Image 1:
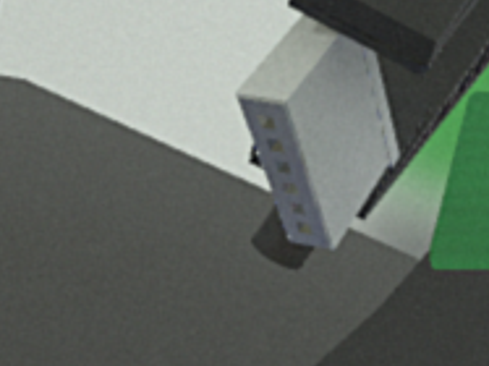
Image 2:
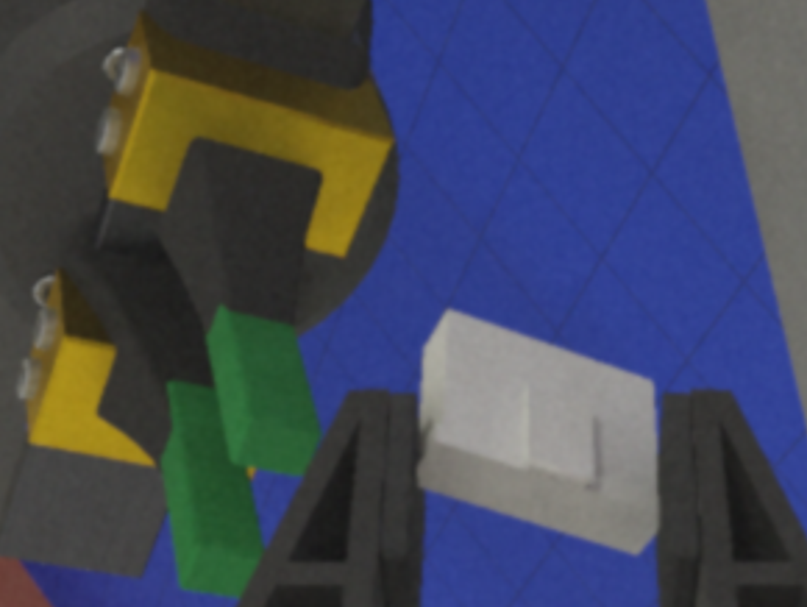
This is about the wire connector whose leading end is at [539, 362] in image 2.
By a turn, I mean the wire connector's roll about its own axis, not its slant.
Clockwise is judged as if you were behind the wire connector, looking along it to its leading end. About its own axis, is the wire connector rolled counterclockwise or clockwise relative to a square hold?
clockwise
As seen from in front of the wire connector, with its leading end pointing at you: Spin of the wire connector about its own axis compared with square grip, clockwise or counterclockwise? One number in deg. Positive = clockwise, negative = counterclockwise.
-26
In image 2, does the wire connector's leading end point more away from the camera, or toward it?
away
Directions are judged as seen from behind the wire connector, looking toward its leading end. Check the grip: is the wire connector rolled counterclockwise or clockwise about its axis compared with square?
clockwise
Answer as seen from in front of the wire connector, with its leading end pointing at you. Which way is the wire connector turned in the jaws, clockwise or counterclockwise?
counterclockwise
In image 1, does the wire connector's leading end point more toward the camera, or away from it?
toward
